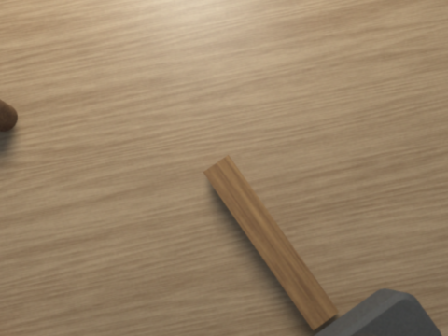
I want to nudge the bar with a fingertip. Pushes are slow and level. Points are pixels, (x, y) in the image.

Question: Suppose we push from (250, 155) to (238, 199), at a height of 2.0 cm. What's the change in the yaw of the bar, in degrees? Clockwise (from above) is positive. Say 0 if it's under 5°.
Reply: -13
